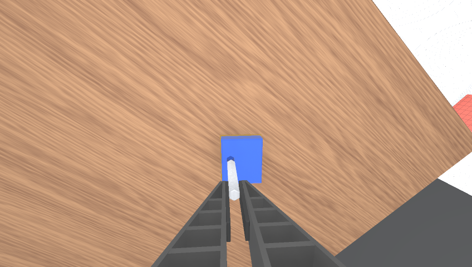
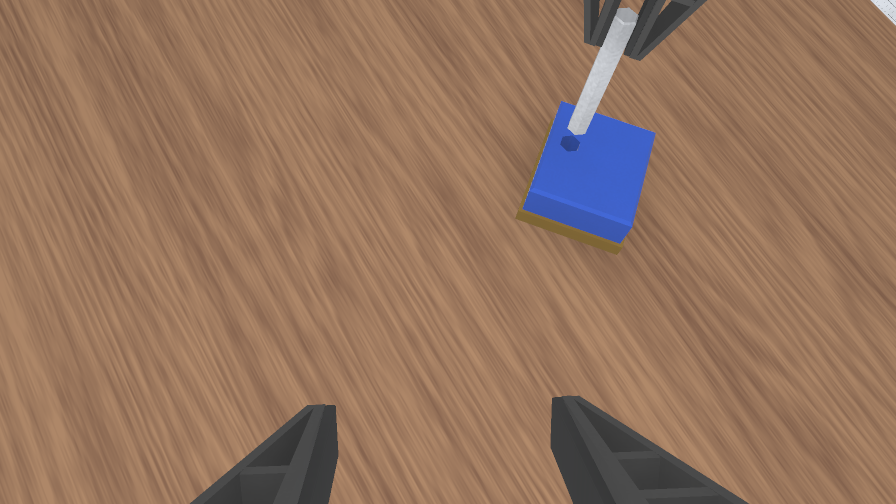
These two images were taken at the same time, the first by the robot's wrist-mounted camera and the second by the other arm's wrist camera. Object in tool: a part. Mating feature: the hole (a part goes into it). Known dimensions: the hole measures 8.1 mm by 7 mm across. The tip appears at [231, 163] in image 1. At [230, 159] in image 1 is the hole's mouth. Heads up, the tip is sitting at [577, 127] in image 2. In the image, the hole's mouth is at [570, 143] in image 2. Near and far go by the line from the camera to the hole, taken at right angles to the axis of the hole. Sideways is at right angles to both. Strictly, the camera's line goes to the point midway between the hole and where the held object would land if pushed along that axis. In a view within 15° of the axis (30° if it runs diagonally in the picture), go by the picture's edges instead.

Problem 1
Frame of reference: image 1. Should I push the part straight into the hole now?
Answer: Yes. It's lined up and straight, so push it straight in.
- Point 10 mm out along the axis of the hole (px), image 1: [231, 163]
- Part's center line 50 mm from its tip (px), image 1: [234, 193]
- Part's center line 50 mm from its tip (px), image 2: [624, 20]
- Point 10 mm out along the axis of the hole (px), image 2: [577, 126]
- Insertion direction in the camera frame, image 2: [-0.09, 0.45, 0.89]
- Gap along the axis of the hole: 0.0094 m
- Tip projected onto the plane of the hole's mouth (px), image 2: [570, 143]
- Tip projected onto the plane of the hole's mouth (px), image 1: [230, 159]
